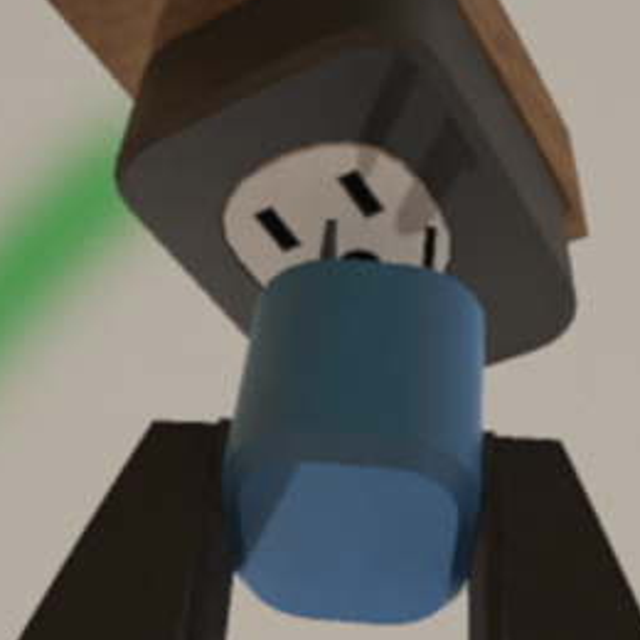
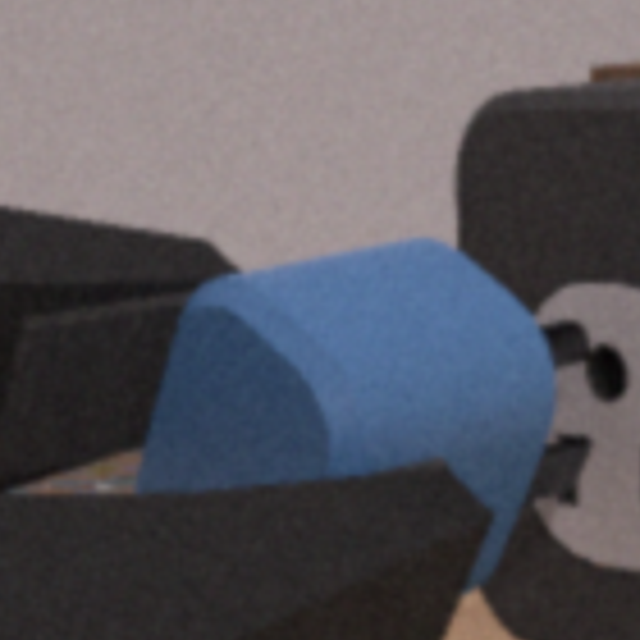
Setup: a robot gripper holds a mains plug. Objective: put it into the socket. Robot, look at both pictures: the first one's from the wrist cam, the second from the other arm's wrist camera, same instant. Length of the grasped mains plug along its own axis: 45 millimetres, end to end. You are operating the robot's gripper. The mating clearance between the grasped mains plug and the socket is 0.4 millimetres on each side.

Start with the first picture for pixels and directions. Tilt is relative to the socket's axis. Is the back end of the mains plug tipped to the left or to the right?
left

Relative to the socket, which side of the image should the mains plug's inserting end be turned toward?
Left

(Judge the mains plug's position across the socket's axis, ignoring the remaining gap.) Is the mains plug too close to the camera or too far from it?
Too far

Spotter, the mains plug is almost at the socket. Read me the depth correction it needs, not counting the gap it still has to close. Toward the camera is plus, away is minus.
+2.0 mm

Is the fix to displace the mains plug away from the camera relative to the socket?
No

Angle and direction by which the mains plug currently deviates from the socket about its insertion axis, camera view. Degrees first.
30.5° clockwise

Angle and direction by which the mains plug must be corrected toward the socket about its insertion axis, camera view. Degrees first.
30.5° counterclockwise

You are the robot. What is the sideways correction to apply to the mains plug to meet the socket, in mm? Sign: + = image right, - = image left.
-5.6 mm
